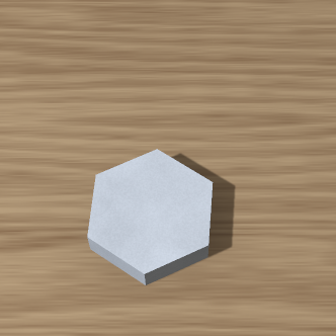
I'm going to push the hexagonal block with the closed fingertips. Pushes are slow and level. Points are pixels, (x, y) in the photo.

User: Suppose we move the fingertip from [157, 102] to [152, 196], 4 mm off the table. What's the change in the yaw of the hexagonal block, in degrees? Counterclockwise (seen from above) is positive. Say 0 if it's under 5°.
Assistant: 0

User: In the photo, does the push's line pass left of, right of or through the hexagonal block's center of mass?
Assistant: Through it

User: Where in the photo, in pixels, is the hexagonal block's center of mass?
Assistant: [151, 215]

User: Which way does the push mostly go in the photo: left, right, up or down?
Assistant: down
